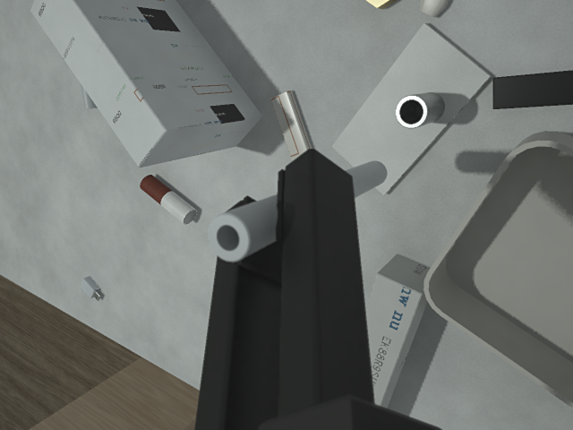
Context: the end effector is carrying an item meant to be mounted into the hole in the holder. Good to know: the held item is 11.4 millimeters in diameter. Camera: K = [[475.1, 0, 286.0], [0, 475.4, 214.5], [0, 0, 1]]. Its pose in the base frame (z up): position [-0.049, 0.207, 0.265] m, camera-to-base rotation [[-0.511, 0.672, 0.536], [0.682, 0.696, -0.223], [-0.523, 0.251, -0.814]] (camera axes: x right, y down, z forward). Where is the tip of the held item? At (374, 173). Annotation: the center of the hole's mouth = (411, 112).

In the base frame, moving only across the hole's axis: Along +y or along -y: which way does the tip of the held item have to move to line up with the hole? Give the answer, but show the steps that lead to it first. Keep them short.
Move toward the bottom of the picture ≈ -20.8 mm, along [0.49, 0.87, 0.00]
Move to the far side ≈ -16.5 mm, along [0.87, -0.49, 0.00]
y: -20.8 × 0.87 + -16.5 × -0.49 = -10.0 mm
Answer: -y
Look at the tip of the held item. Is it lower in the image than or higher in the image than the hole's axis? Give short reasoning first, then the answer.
Tip at (374, 173), hole at (411, 112)
Gap along the axis ≈ 26.2 mm
Pushed straight in, it lands at (394, 163)
Its miss has a component of 42.6 px toward the bottom of the picture
Scale that way ≈ 2.05 px/mm
Offset = 42.6 / 2.05 = 20.8 mm
Answer: Lower
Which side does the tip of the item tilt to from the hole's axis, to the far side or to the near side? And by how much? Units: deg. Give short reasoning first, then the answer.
Tip at (374, 173)
50 mm back along its center line: (337, 189)
If it were straight, that would be at (324, 197)
The difference has a component of 14.6 px to the near side
At about 2.39 px/mm, that's 14.6 / 2.39 = 6.1 mm
Its rear end leans asin(6.1 / 50) = 7° that way, so its tip points to the far side
Answer: Far side, 7°
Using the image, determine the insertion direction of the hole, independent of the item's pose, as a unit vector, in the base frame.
[0.00, 0.00, -1.00]
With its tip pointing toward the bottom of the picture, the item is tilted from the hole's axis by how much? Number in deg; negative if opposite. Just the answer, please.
1
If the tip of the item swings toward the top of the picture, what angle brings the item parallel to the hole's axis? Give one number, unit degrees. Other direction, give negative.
1
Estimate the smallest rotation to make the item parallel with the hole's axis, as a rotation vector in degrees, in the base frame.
[2, 7, 0]
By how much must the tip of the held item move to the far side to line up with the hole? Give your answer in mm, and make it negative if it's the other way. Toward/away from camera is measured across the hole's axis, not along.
-16.5
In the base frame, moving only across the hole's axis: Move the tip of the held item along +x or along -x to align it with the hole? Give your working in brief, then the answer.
Move toward the bottom of the picture ≈ -20.8 mm, along [0.49, 0.87, 0.00]
Move to the far side ≈ -16.5 mm, along [0.87, -0.49, 0.00]
x: -20.8 × 0.49 + -16.5 × 0.87 = -24.5 mm
Answer: -x
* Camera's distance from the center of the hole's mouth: 24.0 cm
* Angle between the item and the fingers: 44°
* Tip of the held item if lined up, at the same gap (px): (392, 116)
